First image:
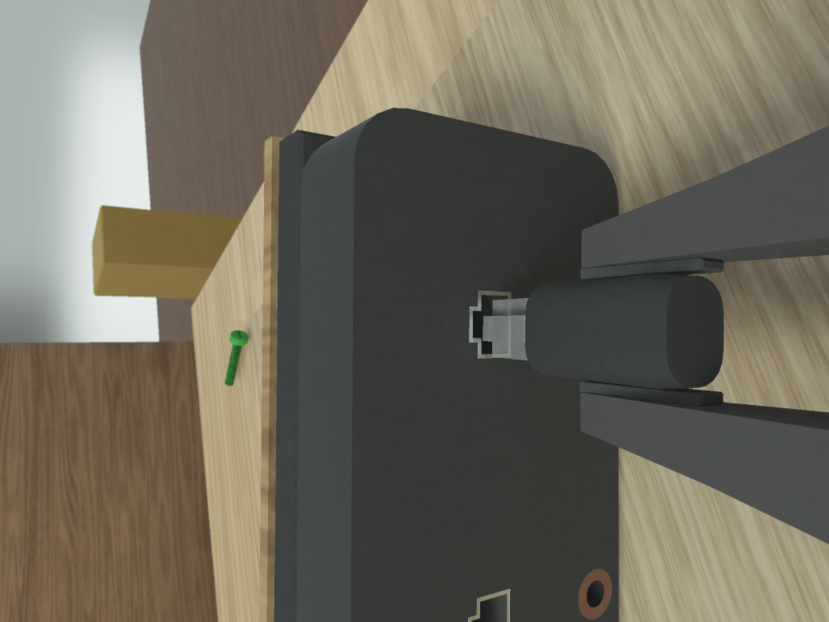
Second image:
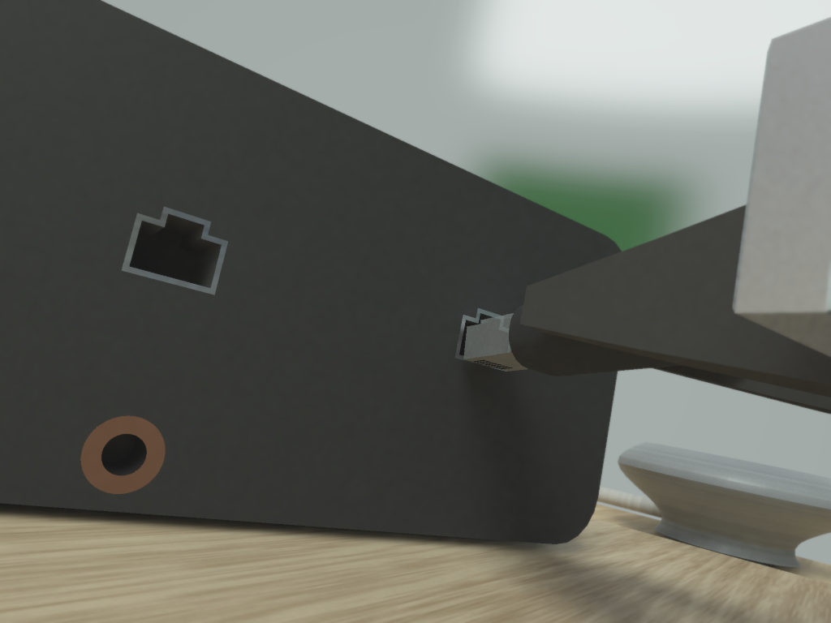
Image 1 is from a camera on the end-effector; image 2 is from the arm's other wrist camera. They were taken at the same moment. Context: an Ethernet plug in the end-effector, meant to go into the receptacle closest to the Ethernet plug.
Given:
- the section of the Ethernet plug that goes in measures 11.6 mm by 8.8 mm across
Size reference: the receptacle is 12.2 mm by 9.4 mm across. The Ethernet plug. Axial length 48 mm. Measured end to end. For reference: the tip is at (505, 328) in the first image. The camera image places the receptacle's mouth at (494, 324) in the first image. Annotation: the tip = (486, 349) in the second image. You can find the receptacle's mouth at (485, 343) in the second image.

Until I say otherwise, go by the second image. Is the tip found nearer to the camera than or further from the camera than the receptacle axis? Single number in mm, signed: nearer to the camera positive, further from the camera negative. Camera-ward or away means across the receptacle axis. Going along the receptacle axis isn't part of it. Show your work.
The second image: tip at (486, 349), receptacle at (485, 343)
The first image: tip at (505, 328), receptacle at (494, 324)
Let g be the gap along the axis, d the offset away from the second image's camera, and s the offset downward in the second image
s ≈ 1.2 mm
In the second image it looks 0.3 mm out along the axis: 0.63 g + 0.78 d - 0.01 s = 0.3
In the first image it looks 0.9 mm across the axis (down is positive): -0.98 d - 0.18 s = 0.9
Solving: g = 1.9 mm, d = -1.1 mm
=> 1.1

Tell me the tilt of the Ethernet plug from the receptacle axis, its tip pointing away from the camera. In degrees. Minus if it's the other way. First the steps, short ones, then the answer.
Tip at (486, 349)
10 mm back along its center line: (521, 344)
If it were straight, that would be at (520, 351)
The difference has a component of 1.0 px further from the camera
At about 3.98 px/mm, that's 1.0 / 3.98 = 0.3 mm
Its back end leans asin(0.3 / 10) = 2° that way, so its tip points nearer to the camera
=> -2

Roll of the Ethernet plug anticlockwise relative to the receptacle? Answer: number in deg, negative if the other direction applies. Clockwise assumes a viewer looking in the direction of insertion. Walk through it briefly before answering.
Across its tip, its midline runs from (484, 370) to (488, 328)
Matched to the receptacle, that would run from (484, 371) to (488, 328)
So it's rolled about 1° clockwise
=> -1

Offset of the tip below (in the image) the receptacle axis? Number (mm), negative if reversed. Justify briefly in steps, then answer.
Tip at (486, 349), receptacle at (485, 343)
Gap along the axis ≈ 1.9 mm
Pushed straight in, it lands at (481, 349)
Its miss has a component of 5.7 px toward the bottom of the picture
Scale that way ≈ 4.89 px/mm
Offset = 5.7 / 4.89 = 1.2 mm
=> 1.2

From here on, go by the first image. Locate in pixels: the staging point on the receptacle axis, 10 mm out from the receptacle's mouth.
(527, 324)

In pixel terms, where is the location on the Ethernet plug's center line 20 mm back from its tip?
(567, 329)

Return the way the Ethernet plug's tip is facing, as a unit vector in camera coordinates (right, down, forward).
[-0.42, 0.02, 0.91]

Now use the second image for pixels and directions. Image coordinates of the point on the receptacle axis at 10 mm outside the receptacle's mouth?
(518, 345)

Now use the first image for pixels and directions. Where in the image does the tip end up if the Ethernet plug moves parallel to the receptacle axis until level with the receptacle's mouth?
(499, 328)
